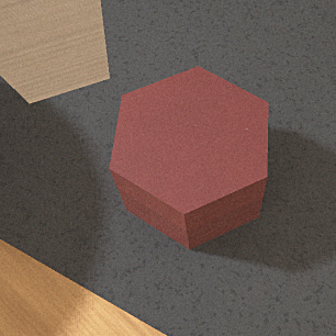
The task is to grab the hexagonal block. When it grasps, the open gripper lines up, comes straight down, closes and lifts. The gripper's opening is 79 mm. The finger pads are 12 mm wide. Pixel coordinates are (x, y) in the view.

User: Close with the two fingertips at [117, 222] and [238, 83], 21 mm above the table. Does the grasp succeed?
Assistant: Yes.
